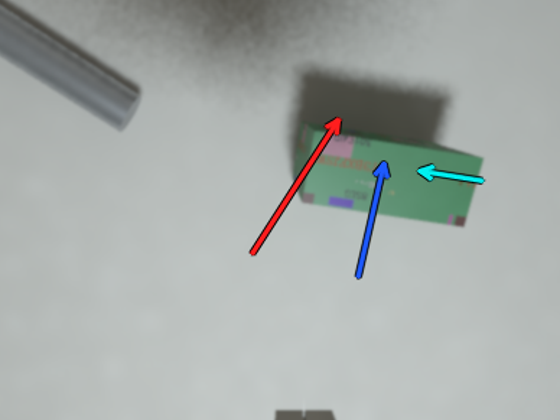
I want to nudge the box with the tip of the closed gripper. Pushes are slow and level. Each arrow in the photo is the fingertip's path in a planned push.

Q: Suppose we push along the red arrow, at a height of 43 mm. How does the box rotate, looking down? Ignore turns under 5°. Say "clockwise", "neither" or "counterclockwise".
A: clockwise
